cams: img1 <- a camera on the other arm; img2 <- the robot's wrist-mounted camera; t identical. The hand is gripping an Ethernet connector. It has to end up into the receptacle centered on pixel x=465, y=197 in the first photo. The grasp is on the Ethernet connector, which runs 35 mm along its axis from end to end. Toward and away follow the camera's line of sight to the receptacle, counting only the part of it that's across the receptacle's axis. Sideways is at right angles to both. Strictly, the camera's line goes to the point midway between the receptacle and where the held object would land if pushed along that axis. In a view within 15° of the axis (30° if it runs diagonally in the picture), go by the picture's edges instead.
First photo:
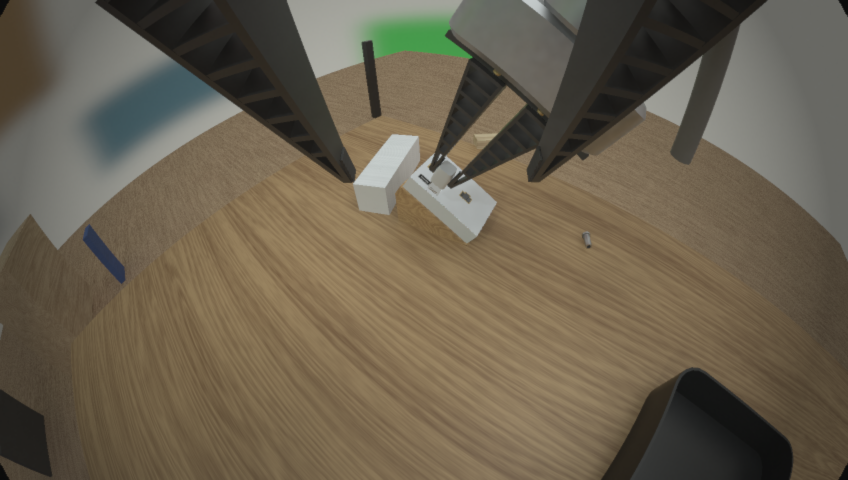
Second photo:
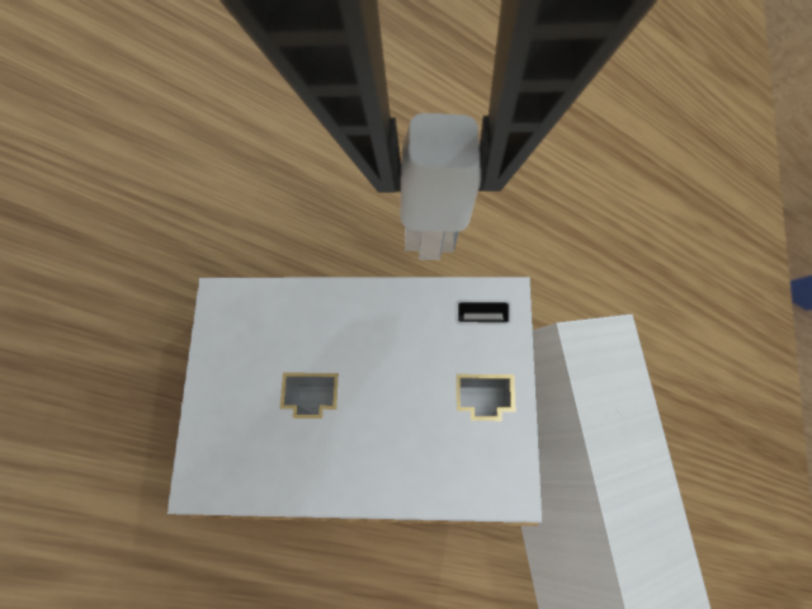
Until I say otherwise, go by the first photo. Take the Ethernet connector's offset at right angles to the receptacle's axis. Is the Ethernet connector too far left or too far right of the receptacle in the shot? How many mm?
Left, 26.5 mm
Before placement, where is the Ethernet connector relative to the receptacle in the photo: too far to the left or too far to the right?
It's too far to the left.
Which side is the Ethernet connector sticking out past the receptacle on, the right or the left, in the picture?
left
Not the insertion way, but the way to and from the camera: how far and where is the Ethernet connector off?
36.2 mm too close to the camera
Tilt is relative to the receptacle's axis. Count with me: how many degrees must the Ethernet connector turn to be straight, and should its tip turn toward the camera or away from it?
7 degrees, toward the camera.
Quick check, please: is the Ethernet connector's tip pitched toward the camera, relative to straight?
No
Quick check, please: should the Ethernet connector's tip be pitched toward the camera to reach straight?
Yes
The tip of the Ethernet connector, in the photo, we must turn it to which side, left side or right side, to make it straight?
left
